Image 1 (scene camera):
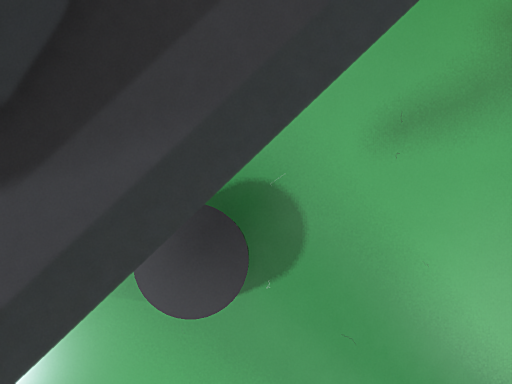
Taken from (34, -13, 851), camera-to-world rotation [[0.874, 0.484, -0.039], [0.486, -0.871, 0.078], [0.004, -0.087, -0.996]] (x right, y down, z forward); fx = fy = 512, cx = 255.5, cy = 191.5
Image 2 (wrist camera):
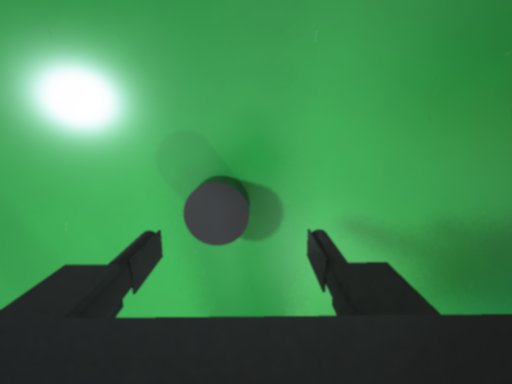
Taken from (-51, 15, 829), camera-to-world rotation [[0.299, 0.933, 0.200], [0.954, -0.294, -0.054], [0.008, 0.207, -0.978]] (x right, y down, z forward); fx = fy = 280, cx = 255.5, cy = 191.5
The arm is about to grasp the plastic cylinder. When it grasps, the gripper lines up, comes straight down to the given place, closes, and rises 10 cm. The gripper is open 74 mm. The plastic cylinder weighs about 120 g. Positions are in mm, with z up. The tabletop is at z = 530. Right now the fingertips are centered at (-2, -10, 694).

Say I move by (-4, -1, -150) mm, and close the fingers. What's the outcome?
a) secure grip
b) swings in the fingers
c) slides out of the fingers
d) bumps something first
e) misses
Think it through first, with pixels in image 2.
Open fingertips: (206, 183) and (278, 183)
Their height above the table: 14 mm
Way in: a finger hits the plastic cylinder at (199, 186).
Answer: d

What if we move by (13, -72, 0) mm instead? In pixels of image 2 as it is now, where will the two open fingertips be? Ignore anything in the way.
(43, 303) and (182, 302)

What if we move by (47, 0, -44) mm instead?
(206, 280) and (313, 279)

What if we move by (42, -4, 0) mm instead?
(182, 314) and (319, 313)

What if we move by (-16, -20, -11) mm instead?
(123, 219) and (260, 218)

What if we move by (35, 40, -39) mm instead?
(256, 250) and (368, 250)

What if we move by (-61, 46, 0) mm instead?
(207, 94) and (369, 94)

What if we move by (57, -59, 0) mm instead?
(101, 364) and (232, 363)
